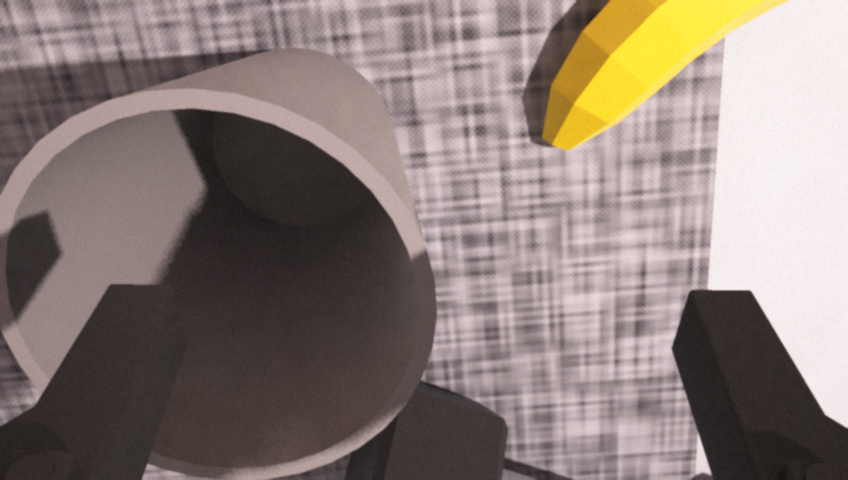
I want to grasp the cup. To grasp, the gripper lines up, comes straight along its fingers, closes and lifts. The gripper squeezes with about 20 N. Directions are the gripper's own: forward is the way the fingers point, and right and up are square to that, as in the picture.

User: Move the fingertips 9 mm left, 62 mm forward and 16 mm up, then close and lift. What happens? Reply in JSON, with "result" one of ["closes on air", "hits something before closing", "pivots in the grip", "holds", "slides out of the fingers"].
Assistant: {"result": "hits something before closing"}

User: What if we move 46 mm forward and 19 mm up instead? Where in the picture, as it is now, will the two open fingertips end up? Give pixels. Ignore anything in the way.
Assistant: [226, 43] and [637, 46]

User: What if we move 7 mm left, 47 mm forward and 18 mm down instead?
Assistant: [225, 207] and [568, 210]

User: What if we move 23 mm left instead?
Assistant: [12, 314] and [510, 319]

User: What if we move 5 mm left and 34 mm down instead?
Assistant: [192, 458] and [606, 462]

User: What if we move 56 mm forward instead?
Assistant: [253, 109] and [608, 112]

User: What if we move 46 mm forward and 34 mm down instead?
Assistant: [268, 272] and [591, 275]
